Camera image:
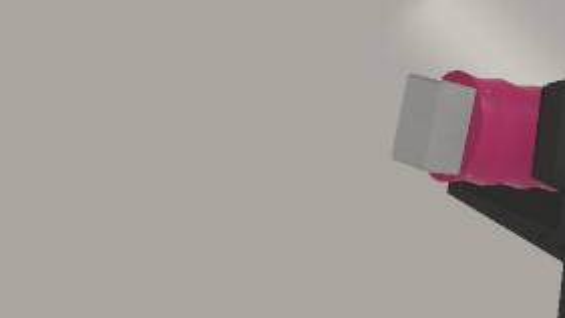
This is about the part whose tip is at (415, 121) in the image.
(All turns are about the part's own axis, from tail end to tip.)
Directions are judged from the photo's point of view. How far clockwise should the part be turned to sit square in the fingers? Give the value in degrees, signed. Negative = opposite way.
-22
